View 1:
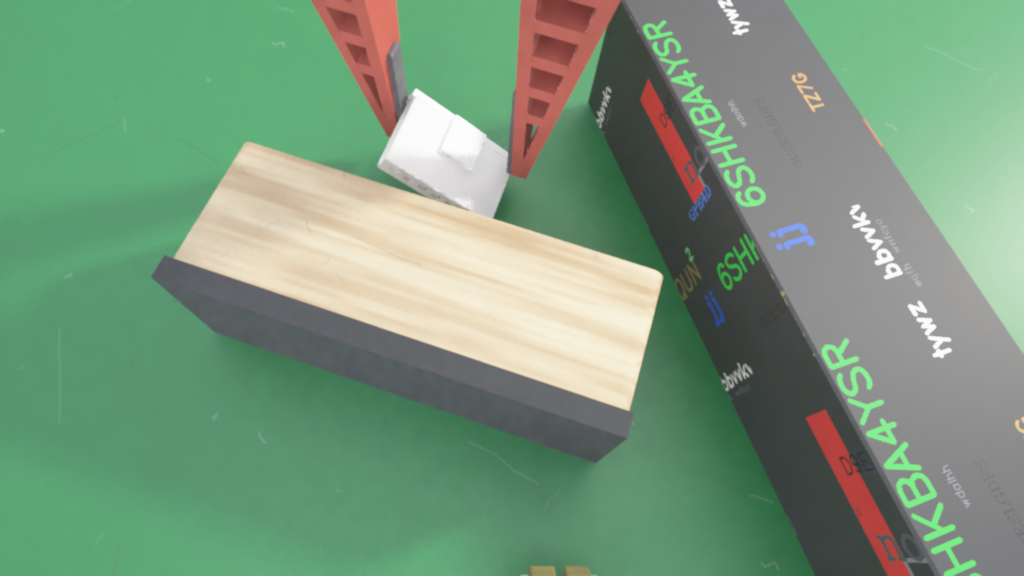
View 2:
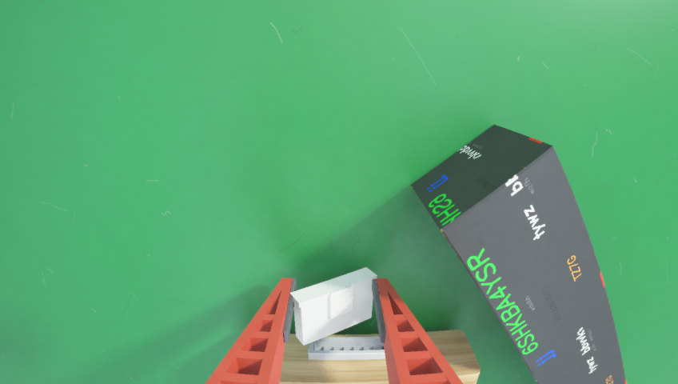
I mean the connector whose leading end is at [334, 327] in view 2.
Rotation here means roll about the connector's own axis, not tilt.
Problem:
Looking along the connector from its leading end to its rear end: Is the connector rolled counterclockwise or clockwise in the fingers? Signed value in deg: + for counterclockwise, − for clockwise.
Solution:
-32
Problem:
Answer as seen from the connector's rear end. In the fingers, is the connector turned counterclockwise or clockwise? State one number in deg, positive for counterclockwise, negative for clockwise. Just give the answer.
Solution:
32
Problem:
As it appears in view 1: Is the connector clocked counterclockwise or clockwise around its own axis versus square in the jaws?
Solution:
Clockwise
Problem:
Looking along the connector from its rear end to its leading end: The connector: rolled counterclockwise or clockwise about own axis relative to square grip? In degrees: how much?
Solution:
Counterclockwise, 32°
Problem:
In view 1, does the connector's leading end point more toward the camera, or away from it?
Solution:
Toward
